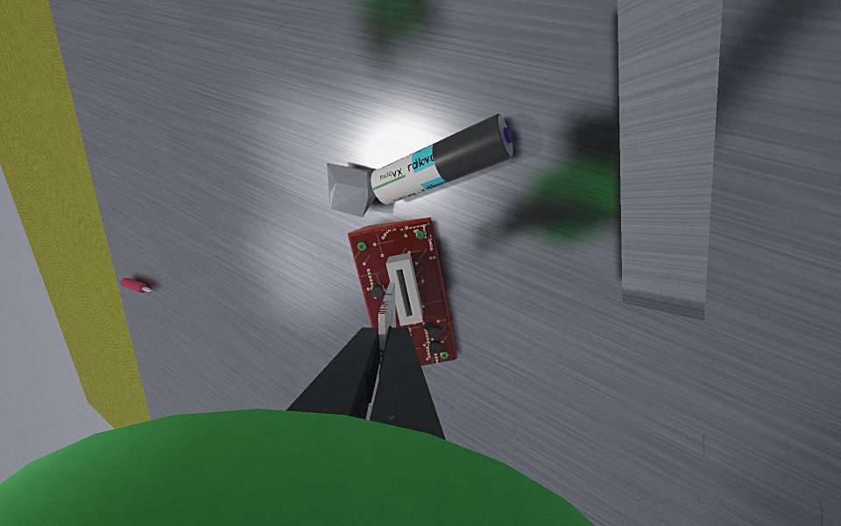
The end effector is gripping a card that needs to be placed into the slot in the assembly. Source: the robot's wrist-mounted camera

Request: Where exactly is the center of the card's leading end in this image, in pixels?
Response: x=392, y=311

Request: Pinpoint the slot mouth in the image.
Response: x=404, y=293

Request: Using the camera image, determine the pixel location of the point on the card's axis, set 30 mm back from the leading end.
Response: x=383, y=348

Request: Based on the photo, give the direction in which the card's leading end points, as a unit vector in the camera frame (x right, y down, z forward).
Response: [0.01, -0.22, 0.98]

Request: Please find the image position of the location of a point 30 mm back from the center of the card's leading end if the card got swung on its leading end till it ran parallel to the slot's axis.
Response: x=384, y=351

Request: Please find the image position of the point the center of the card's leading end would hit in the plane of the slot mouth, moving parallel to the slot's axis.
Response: x=398, y=285

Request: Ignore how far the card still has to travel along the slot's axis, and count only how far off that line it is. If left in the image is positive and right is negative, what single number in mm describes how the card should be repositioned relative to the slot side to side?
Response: -3.9 mm

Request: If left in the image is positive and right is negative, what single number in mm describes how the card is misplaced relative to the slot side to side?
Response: +3.9 mm

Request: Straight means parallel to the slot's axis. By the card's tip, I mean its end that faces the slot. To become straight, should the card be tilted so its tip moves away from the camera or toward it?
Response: It should be tilted so its tip moves toward the camera.

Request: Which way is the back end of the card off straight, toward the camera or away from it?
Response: Toward the camera, by 2°.

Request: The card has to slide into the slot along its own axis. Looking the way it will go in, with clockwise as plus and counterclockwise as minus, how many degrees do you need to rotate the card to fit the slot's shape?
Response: -11°

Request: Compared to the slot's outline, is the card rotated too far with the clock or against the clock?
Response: with

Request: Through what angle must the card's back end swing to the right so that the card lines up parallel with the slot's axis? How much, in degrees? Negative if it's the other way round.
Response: 1

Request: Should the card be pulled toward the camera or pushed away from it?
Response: pushed

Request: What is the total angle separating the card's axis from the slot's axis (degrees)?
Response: 2 degrees
